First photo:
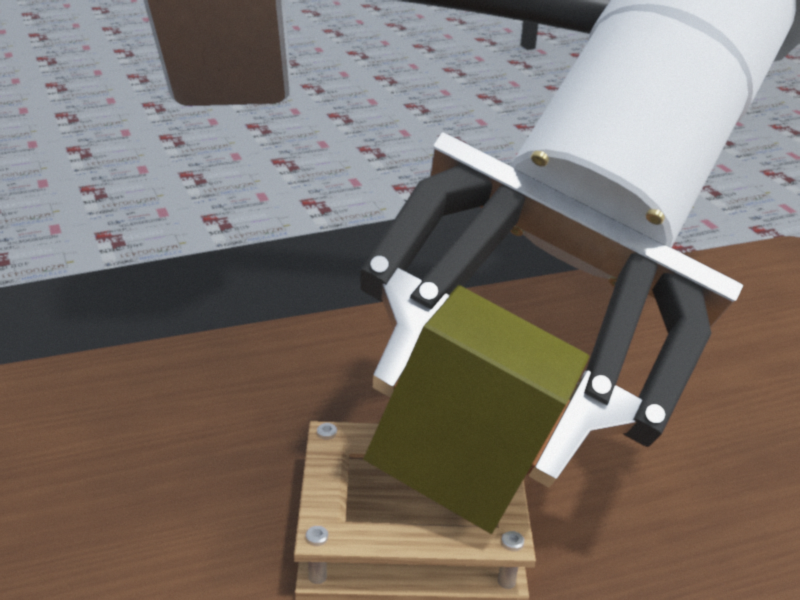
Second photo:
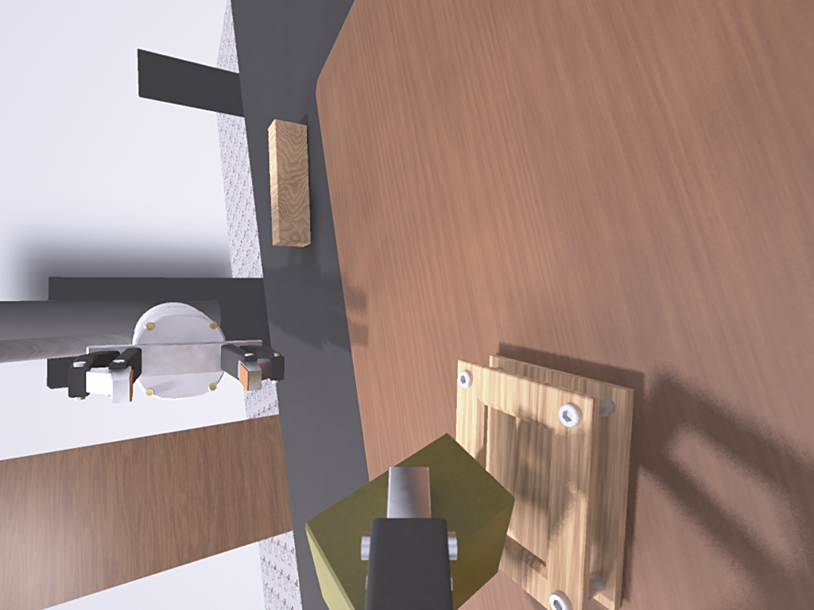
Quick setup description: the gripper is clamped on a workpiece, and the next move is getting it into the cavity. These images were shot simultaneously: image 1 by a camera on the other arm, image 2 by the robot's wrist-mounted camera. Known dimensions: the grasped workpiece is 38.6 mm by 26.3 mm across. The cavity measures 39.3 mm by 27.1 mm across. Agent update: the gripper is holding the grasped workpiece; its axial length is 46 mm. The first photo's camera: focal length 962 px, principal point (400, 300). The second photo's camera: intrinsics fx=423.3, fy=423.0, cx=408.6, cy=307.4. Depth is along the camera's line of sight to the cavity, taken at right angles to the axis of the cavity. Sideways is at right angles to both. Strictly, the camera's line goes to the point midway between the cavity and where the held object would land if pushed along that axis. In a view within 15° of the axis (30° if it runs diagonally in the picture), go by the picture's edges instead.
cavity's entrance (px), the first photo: (417, 484)
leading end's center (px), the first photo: (442, 471)
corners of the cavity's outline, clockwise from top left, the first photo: (349, 449), (483, 453), (490, 522), (345, 518)
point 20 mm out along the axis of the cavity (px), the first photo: (420, 430)
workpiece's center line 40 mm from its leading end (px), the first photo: (499, 359)
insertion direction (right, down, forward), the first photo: [-0.04, 0.83, 0.55]
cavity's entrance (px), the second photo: (509, 480)
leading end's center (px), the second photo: (474, 502)
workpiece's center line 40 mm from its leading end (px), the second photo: (359, 591)
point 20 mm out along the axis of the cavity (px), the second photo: (457, 499)
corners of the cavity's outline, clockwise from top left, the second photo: (481, 404), (548, 432), (542, 569), (477, 520)
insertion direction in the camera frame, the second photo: [0.85, -0.03, 0.53]
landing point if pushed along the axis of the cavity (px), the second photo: (497, 494)
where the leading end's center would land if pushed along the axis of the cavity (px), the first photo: (440, 496)
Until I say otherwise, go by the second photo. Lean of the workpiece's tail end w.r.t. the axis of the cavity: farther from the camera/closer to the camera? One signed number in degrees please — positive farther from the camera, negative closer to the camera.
10
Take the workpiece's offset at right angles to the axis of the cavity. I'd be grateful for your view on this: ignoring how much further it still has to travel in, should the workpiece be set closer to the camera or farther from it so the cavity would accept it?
closer
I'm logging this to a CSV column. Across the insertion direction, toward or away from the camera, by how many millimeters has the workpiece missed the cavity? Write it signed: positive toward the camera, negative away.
-7.5
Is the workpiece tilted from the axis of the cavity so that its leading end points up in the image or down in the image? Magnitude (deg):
up, 15°
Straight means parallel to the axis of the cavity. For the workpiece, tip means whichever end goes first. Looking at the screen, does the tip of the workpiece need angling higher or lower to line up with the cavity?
Lower
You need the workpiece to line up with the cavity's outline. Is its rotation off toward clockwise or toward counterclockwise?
It's off toward clockwise.
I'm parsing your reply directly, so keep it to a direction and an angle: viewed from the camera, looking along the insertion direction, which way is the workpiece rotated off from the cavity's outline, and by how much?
clockwise 24°
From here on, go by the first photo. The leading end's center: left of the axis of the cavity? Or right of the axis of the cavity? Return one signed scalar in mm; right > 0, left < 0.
6.7
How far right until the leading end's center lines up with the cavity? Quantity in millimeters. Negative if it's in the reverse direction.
-6.7
